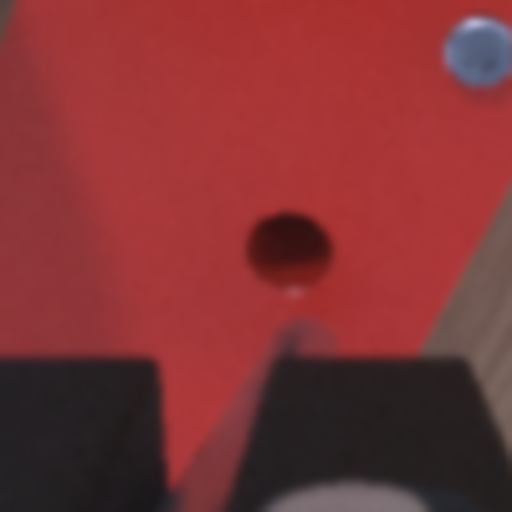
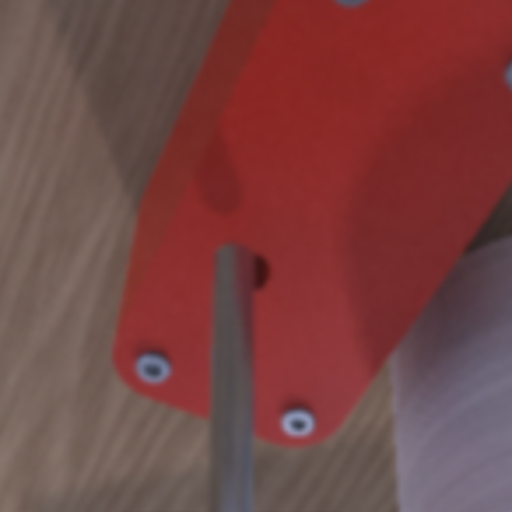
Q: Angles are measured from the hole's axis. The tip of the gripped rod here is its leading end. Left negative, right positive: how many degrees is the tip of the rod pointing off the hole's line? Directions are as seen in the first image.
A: 4°
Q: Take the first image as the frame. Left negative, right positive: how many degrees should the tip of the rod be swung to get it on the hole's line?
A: -4°
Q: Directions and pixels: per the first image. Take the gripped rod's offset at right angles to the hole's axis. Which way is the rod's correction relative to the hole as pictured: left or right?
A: Left
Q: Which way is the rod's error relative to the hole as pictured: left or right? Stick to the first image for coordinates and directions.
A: Right
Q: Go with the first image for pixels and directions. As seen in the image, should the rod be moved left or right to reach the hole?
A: Left
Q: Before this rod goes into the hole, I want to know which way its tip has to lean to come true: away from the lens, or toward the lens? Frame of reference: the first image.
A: Toward the lens
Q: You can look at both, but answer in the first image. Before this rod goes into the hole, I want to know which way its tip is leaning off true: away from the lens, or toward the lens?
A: Away from the lens
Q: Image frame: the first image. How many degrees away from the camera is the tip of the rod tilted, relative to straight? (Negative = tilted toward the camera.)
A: 17°
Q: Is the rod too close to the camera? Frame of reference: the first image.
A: No.
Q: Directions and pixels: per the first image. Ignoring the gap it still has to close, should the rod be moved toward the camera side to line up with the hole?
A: Yes
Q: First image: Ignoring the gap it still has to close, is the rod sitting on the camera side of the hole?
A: No
